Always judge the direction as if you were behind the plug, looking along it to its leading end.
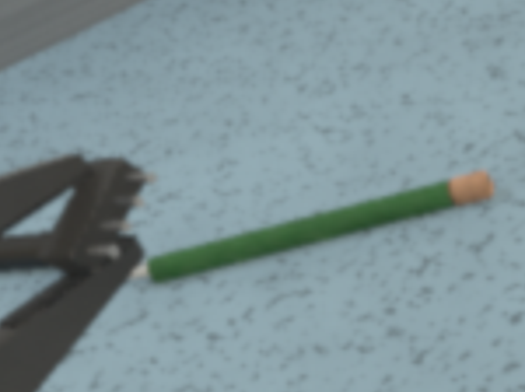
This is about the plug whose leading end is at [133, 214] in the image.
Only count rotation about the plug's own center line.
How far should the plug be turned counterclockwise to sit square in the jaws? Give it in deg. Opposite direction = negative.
26
